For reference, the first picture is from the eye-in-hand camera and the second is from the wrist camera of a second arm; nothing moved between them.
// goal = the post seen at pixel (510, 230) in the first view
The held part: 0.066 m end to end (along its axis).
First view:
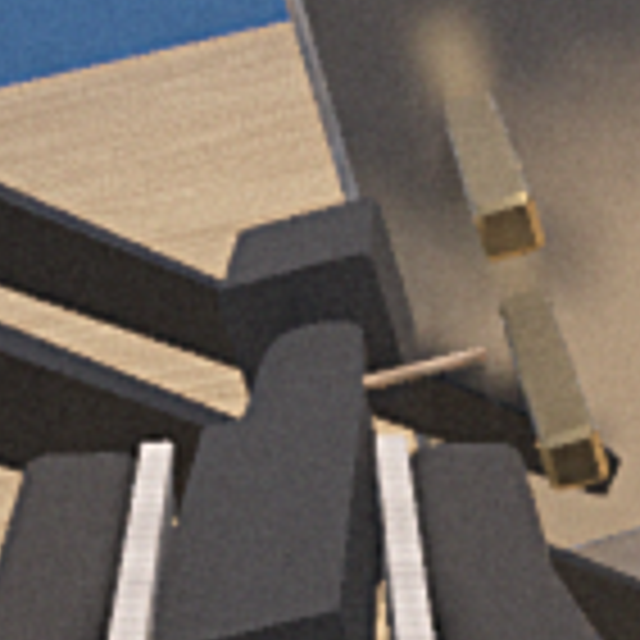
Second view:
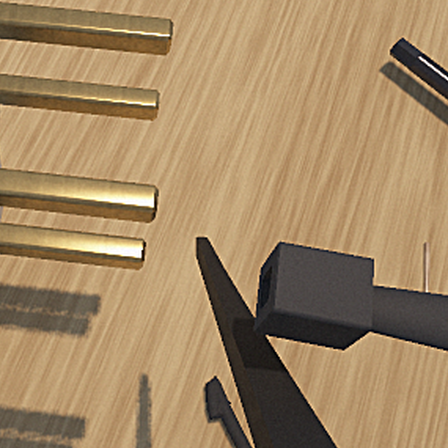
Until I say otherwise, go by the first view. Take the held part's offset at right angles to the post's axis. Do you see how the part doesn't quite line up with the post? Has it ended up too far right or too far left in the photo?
It's ended up too far left.

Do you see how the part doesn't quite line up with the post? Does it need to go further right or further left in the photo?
It needs to go further right.

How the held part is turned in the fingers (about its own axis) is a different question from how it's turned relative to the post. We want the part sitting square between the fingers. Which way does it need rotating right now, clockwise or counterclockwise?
It needs rotating clockwise, by 15°.

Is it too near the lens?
Yes

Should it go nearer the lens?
No

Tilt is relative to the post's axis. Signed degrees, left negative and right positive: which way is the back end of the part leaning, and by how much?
-4°
